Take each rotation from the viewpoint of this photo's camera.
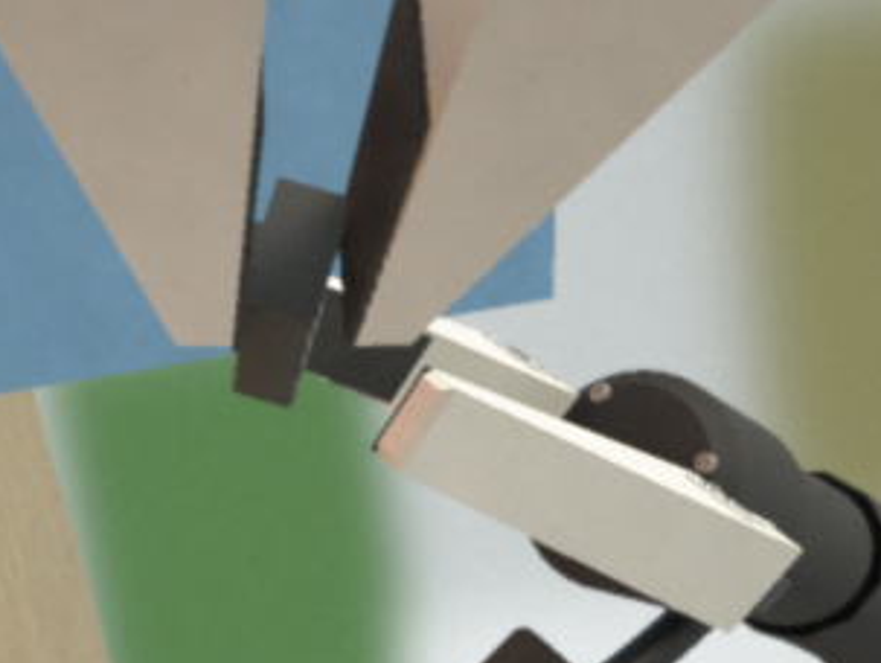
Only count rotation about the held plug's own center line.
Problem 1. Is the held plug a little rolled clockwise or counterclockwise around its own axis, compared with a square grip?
Clockwise

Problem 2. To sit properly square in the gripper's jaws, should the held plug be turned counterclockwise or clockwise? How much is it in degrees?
Counterclockwise, 18°
